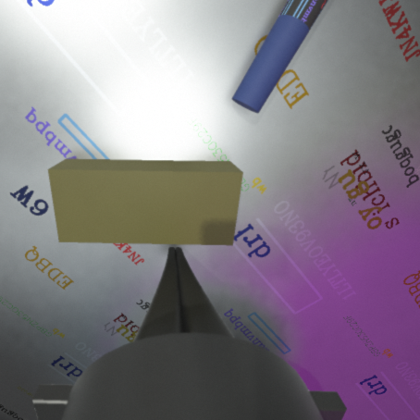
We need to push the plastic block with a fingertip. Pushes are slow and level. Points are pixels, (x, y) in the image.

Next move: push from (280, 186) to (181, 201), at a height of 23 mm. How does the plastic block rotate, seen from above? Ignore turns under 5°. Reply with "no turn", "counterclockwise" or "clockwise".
no turn
